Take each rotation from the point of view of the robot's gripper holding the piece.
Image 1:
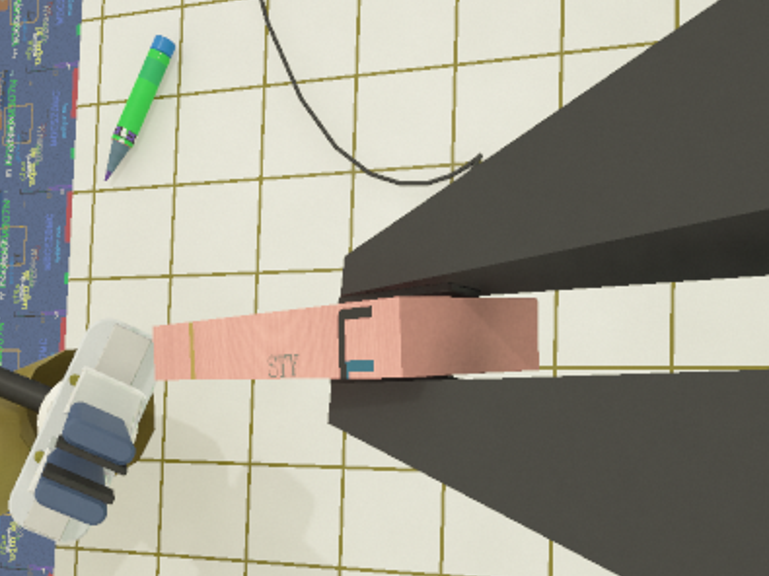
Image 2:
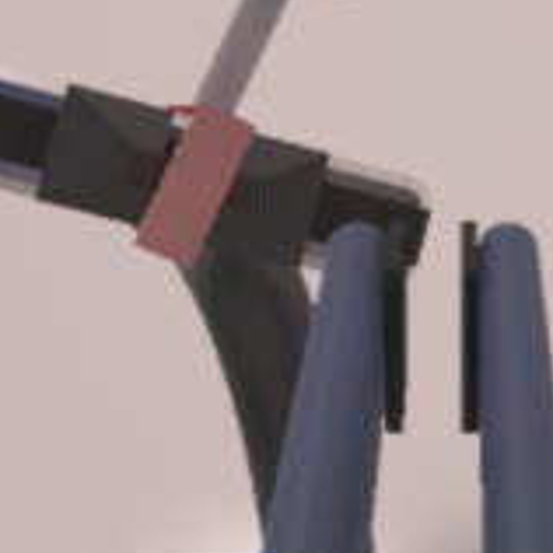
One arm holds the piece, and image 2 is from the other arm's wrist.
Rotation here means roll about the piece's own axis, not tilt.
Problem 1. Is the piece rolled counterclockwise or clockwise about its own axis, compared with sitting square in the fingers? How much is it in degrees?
10° counterclockwise
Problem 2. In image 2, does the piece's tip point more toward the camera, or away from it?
Toward
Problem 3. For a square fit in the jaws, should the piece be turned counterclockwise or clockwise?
Clockwise
